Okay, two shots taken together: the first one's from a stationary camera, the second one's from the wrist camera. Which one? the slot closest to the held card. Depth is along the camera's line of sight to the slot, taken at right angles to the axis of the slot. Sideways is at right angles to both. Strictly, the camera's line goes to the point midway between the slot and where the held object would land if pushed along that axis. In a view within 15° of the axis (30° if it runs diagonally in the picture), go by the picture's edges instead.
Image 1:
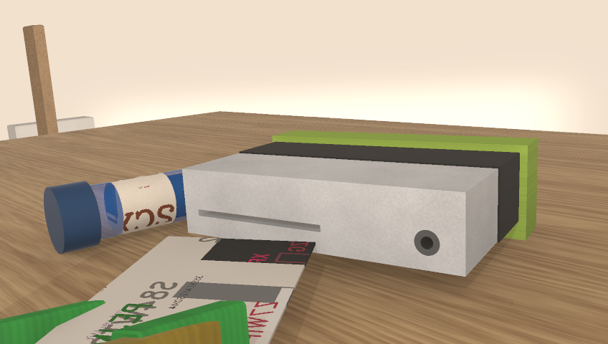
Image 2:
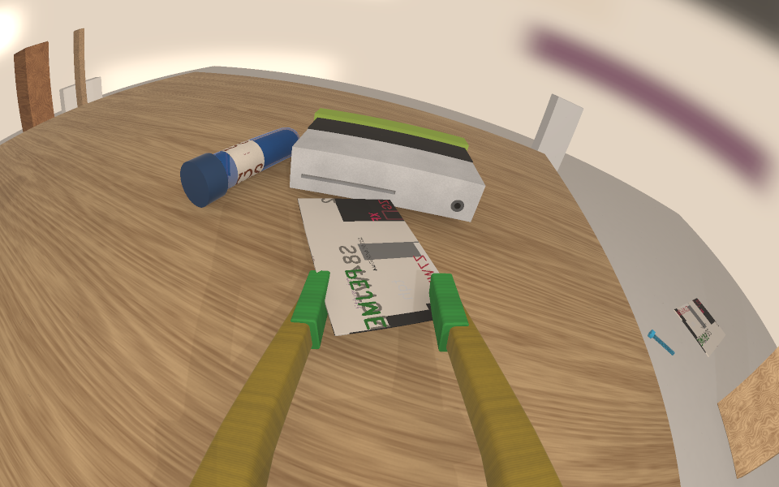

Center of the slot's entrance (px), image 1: [255, 220]
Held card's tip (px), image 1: [240, 240]
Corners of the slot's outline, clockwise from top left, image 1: [198, 209], [320, 225], [320, 232], [198, 215]
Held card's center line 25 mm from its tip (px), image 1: [218, 265]
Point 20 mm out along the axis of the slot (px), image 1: [220, 235]
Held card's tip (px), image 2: [345, 199]
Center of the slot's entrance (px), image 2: [347, 183]
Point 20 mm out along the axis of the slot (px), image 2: [342, 200]
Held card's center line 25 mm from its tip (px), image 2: [358, 225]
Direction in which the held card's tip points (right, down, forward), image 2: [-0.36, -0.63, 0.69]
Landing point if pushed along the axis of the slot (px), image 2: [348, 190]
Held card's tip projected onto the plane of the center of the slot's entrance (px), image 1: [257, 231]

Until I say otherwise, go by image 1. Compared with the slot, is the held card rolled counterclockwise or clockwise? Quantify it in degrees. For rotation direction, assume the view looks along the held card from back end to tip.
2° clockwise

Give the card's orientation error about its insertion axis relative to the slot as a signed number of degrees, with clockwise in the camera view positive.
2°

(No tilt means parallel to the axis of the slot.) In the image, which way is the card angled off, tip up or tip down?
Tip up

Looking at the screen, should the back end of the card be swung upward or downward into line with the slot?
upward

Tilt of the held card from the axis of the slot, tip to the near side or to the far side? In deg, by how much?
20° to the far side

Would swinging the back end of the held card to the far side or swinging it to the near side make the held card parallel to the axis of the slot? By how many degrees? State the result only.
20° to the far side

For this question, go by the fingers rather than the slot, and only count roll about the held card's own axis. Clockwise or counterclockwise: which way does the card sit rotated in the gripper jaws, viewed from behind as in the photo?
Clockwise

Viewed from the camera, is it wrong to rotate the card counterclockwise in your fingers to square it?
No

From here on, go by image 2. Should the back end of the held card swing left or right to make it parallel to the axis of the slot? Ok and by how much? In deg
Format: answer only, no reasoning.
22° left

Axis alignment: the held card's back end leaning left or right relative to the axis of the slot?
Right
